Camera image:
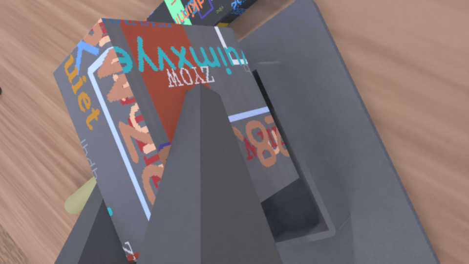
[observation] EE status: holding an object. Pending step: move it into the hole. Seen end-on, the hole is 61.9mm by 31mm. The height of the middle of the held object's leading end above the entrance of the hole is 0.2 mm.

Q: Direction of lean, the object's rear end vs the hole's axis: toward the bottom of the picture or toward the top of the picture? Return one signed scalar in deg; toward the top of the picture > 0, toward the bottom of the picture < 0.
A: 0

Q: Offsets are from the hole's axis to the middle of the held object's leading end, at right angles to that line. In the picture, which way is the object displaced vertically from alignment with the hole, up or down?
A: Up

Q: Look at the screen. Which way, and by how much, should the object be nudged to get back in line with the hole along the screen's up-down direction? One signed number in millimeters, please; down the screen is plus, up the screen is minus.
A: +19.0 mm

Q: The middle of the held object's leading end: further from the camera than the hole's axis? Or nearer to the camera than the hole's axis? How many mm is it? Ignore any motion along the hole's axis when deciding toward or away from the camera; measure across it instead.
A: 1.7 mm further

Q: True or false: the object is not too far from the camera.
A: False

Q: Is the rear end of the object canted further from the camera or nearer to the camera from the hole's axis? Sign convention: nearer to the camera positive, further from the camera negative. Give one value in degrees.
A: 0

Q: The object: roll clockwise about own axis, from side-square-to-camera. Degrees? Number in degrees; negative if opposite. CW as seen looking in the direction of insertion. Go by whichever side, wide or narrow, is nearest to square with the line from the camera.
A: -12

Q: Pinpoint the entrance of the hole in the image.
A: [259, 162]

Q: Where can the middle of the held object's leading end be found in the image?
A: [238, 116]

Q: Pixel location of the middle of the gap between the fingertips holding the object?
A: [165, 115]

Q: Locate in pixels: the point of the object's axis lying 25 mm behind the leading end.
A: [194, 127]

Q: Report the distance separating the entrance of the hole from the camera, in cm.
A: 13.8 cm

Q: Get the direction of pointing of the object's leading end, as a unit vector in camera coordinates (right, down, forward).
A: [0.58, -0.18, 0.80]

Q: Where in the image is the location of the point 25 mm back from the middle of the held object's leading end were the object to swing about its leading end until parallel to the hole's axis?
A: [194, 128]

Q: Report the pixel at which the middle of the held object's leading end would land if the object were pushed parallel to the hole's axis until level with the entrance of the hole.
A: [238, 116]
